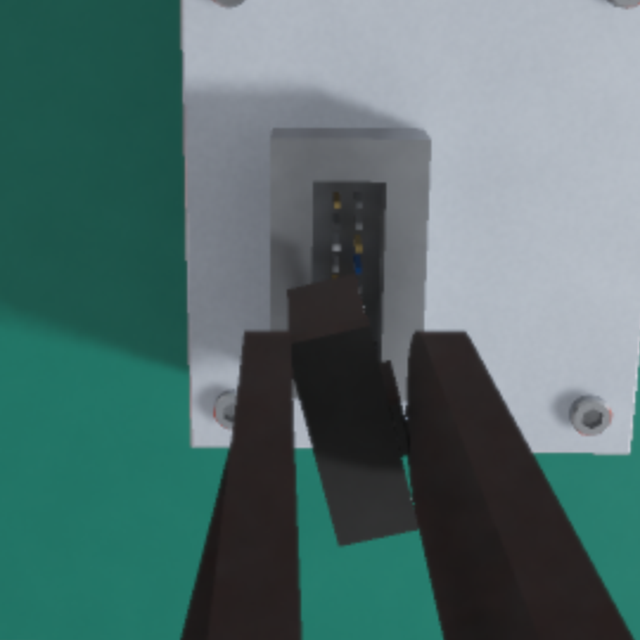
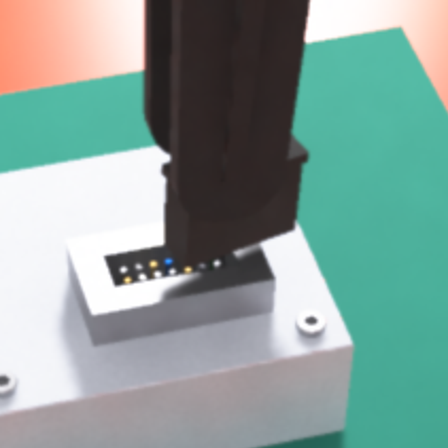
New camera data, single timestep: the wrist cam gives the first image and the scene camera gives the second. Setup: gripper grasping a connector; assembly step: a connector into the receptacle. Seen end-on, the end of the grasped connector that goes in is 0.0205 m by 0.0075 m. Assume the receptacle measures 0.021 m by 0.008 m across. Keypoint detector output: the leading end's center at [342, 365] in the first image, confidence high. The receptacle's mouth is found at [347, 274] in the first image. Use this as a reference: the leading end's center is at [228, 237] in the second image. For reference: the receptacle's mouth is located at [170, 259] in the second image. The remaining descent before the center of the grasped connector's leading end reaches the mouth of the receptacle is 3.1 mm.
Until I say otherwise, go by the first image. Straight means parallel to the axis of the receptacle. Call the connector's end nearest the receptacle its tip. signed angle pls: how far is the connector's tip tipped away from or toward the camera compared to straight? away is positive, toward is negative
-3°

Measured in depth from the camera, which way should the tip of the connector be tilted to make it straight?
Away from the camera

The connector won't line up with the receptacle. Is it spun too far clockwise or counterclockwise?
It's spun 14° too far counterclockwise.

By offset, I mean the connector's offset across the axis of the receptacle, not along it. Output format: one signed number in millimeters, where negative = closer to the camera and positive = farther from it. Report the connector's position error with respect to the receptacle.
9.4

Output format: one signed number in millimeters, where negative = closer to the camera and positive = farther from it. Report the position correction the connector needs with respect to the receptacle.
-9.4

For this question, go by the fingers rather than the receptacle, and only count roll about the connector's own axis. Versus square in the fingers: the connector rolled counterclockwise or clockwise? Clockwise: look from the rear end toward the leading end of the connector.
Counterclockwise

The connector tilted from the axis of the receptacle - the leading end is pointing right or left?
Left

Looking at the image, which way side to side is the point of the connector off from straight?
Left

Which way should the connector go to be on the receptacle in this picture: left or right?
right

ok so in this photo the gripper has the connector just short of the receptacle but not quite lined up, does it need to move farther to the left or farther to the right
farther to the right
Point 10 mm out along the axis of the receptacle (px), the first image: [351, 304]
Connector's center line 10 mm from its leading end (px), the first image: [348, 408]
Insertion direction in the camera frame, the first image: [0.03, -0.24, 0.97]
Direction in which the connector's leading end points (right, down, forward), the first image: [0.00, -0.28, 0.96]
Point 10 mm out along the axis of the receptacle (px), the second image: [171, 214]
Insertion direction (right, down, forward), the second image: [-0.01, 0.63, 0.78]
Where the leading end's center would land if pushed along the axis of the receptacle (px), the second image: [228, 251]
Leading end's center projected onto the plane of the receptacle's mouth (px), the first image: [341, 354]

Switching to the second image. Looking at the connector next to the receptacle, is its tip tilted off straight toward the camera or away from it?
Its tip is tilted off toward the camera.

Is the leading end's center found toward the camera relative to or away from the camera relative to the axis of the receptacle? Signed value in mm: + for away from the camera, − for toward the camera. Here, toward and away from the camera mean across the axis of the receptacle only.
2.3

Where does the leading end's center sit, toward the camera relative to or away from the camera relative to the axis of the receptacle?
Away
